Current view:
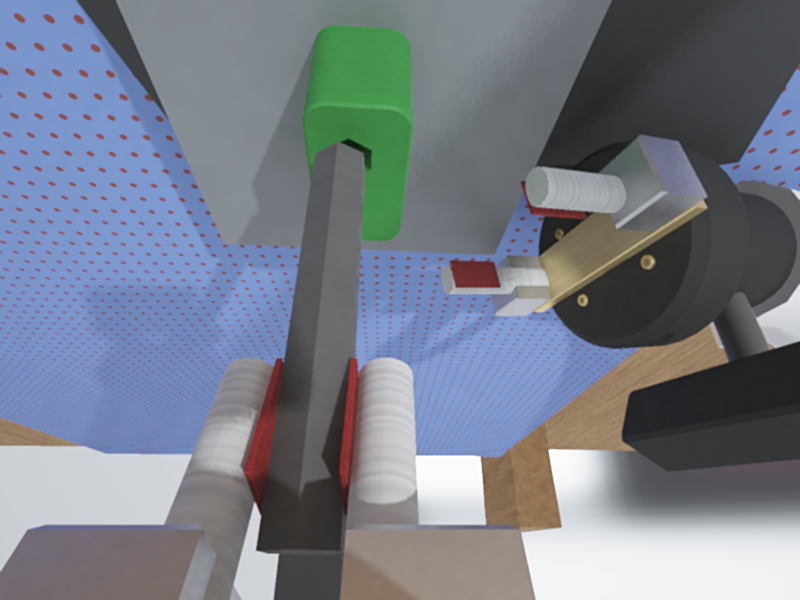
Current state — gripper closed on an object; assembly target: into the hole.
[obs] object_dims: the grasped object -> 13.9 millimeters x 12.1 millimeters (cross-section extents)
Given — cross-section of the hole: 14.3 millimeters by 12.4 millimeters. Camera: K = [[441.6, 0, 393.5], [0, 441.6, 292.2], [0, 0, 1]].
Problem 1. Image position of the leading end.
(340, 164)
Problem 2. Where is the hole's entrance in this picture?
(349, 158)
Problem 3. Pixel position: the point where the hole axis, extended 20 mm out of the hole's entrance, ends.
(345, 214)
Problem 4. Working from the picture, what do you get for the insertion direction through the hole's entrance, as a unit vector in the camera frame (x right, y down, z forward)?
[0.00, -0.87, 0.50]
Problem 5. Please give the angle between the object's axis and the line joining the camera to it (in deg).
41
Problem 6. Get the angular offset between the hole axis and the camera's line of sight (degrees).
43
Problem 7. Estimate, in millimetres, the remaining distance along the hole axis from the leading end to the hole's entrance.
8.6 mm
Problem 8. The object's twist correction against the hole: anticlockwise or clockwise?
The twist correction is clockwise.
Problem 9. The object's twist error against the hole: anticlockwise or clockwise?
The twist error is anticlockwise.
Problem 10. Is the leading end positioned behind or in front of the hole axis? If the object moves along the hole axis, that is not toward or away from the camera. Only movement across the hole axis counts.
in front
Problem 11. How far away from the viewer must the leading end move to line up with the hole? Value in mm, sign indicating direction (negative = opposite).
6.0
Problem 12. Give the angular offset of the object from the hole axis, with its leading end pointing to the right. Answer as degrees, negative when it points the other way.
0
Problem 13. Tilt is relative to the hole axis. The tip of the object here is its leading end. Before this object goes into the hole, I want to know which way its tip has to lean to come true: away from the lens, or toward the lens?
Toward the lens
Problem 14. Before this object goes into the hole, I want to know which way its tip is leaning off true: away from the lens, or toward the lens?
Away from the lens
